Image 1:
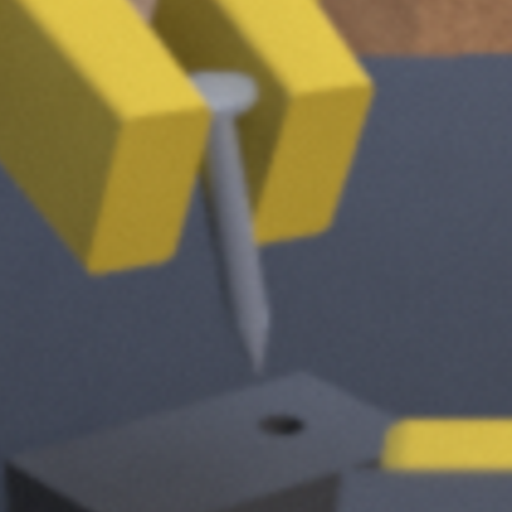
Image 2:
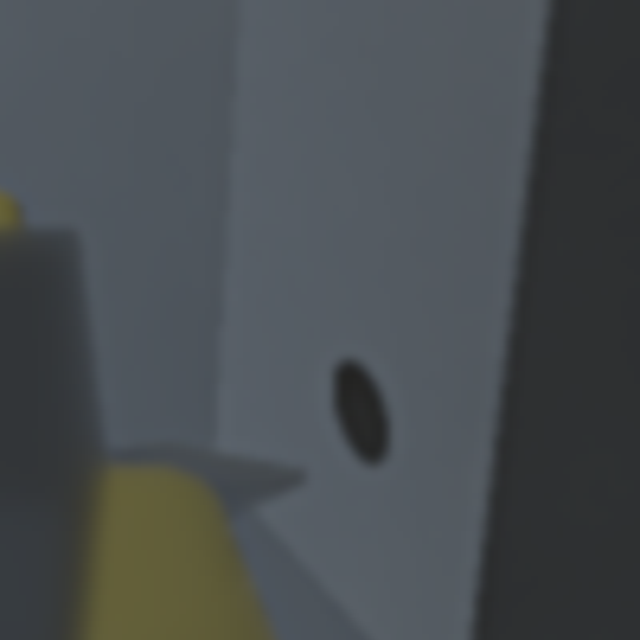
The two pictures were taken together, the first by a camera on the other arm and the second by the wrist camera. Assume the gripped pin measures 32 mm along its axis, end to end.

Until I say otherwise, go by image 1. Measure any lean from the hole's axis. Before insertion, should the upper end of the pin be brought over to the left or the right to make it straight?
right

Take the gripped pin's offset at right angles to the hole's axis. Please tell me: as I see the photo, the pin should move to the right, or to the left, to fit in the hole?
To the right

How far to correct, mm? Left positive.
-2.6 mm

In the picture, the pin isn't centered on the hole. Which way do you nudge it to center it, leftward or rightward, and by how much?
Rightward, 2.6 mm

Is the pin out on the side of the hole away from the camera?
Yes

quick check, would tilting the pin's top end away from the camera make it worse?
no
